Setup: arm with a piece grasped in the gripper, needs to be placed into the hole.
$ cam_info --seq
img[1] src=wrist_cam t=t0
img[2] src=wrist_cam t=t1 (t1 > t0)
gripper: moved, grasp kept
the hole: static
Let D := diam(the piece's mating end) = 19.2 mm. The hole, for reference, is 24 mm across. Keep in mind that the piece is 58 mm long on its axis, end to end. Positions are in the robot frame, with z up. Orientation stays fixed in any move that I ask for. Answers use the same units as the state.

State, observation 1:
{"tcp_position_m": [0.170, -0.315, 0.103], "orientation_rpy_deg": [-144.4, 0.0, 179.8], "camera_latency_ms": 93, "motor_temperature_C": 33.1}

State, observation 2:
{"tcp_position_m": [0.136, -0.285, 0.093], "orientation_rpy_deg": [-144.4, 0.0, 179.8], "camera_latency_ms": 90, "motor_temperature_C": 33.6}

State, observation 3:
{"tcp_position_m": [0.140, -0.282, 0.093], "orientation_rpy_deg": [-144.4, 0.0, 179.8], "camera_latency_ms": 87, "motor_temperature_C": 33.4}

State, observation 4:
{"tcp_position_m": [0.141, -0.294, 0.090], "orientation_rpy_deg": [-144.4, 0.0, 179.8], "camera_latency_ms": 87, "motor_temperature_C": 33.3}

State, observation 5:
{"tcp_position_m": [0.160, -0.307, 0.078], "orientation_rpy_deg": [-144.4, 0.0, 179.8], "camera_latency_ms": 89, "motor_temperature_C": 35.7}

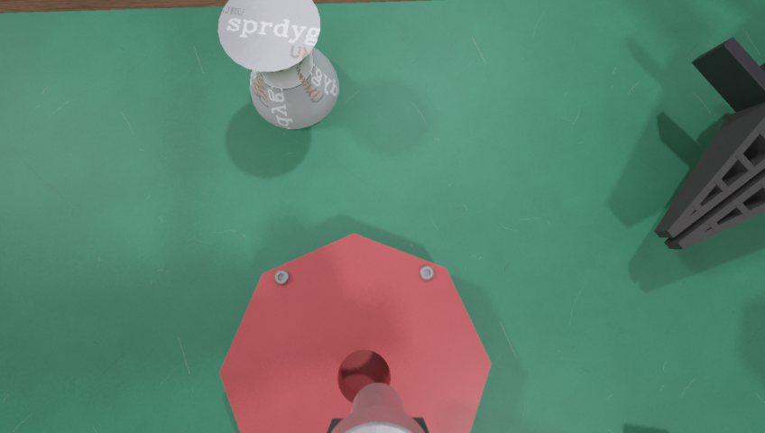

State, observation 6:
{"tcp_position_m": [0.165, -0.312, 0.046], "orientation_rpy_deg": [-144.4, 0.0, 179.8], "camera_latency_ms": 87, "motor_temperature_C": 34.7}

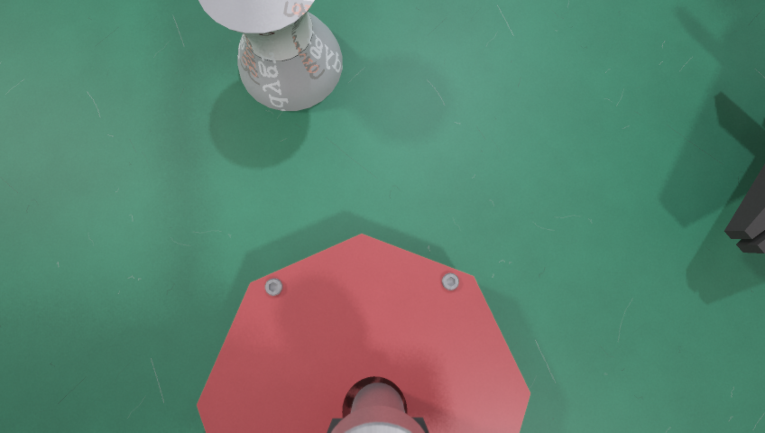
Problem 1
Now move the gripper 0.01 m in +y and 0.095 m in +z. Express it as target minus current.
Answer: [0.000, 0.010, 0.095]
